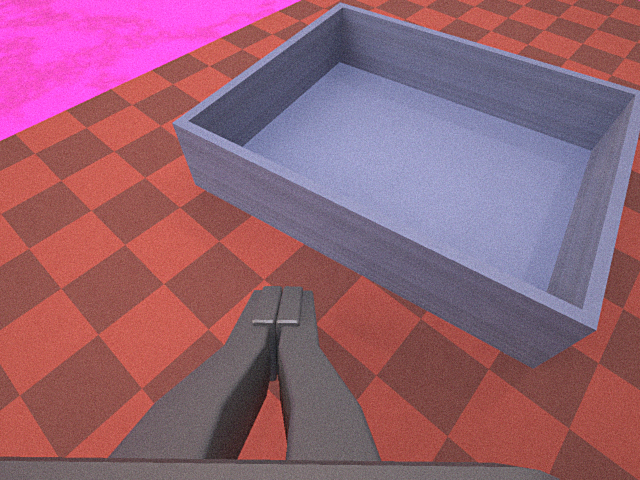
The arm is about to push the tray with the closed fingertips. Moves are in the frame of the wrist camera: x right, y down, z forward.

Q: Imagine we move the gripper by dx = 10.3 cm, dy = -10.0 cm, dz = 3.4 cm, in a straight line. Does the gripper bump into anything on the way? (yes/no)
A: yes

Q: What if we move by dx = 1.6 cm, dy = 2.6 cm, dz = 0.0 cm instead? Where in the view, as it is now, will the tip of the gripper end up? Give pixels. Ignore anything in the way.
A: [338, 400]
